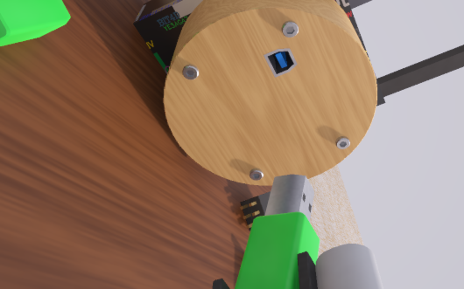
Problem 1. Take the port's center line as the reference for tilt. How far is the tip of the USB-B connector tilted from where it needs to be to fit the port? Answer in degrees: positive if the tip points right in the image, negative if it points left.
+14.3°

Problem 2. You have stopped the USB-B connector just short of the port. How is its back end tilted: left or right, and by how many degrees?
Left, 14.3°

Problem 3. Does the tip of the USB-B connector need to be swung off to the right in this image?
No.

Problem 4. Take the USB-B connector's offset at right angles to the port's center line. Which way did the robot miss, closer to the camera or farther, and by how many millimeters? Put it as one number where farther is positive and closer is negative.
-7 mm

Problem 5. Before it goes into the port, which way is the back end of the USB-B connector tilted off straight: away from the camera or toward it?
The back end is tilted 4.1° away from the camera.

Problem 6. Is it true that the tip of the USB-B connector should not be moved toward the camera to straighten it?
Yes
